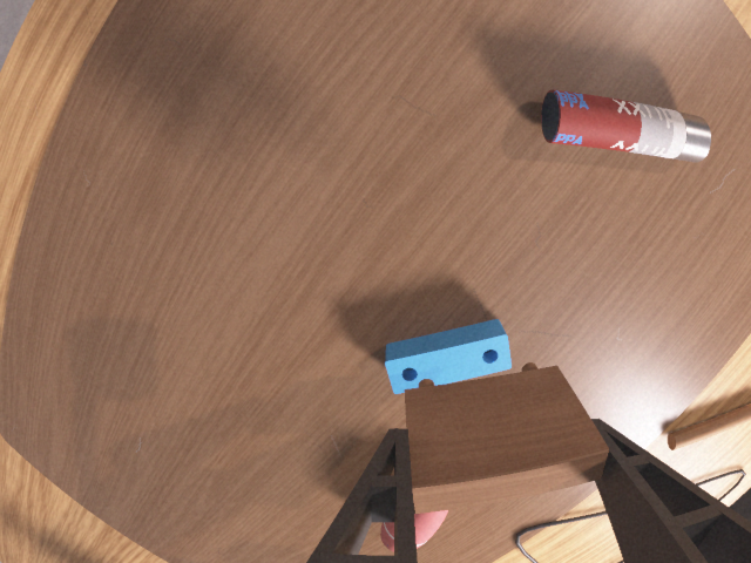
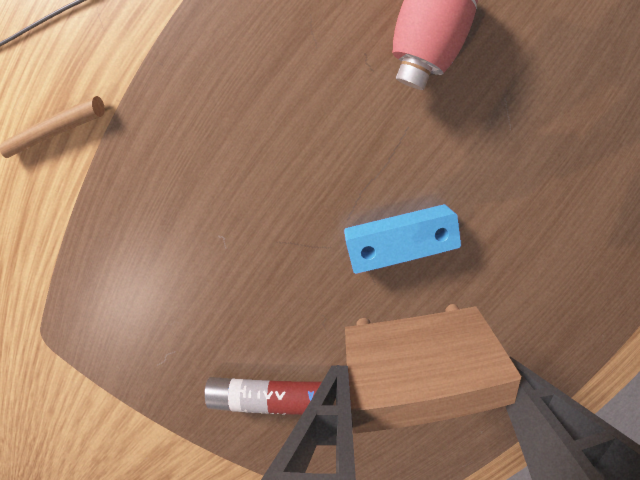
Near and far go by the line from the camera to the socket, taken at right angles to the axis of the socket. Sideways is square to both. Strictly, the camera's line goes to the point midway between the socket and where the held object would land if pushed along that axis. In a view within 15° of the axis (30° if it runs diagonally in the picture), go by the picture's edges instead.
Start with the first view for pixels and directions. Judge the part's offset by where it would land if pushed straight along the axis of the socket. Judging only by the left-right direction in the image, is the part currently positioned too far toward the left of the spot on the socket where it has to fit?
No

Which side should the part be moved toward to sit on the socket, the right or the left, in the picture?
left

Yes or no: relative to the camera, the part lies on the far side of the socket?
No

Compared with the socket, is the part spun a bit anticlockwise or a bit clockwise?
clockwise

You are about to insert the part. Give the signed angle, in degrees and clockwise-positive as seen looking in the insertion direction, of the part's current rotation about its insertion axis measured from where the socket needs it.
+6°

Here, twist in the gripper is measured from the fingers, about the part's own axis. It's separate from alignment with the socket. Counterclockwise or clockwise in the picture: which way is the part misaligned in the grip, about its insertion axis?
counterclockwise

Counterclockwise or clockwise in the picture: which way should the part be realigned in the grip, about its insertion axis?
clockwise

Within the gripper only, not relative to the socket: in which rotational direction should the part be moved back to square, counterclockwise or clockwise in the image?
Clockwise
